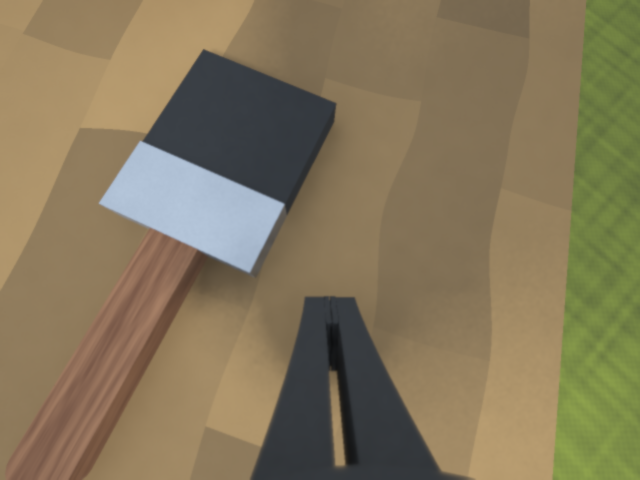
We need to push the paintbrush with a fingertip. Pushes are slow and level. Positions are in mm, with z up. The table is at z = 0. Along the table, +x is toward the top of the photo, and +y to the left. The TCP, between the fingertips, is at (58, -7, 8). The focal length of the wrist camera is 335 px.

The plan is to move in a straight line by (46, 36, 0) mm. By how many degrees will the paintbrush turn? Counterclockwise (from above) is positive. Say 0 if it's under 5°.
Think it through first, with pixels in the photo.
The push goes from (328, 318) to (227, 186).
In the photo, it goes mostly up.
The center of mass is at (195, 216).
The push's line passes right of the center of mass.
Pushing up, right of the center of mass, turns it counterclockwise.
Answer: 20
